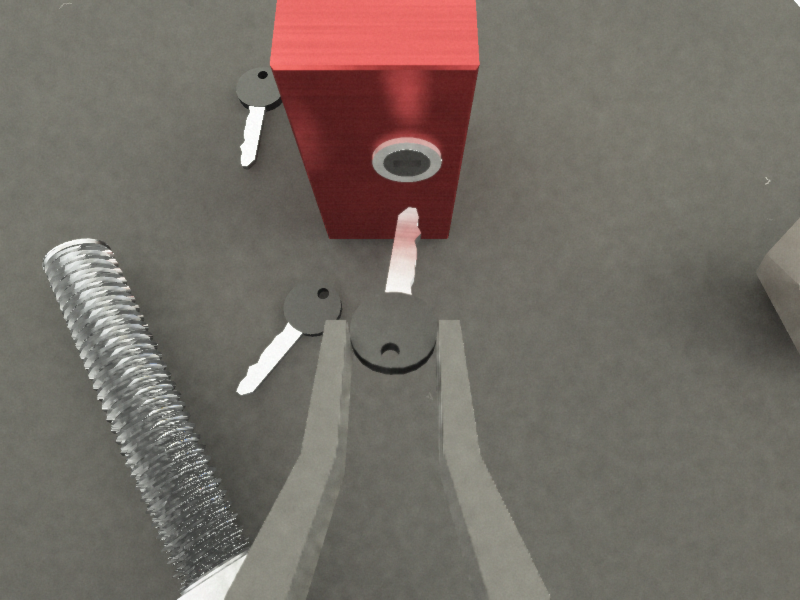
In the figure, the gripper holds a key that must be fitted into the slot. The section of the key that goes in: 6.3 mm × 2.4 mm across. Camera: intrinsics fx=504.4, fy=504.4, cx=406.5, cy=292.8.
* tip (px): [412, 211]
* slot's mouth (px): [406, 163]
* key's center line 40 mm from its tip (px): [391, 349]
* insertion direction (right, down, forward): [0.00, -0.94, 0.33]
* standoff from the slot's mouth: 12.3 mm
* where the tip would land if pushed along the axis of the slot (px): [412, 169]
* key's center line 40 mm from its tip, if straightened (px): [412, 365]

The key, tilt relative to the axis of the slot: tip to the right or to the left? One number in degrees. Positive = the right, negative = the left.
6.7

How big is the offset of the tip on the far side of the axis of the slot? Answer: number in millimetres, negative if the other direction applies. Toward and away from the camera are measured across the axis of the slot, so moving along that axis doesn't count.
2.9

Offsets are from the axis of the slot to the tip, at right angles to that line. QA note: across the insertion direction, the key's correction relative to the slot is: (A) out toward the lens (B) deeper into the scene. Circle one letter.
A

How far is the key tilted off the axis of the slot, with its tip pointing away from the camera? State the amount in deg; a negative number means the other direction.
14.8

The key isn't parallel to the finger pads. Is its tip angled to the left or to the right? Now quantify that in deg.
right, 6.7°
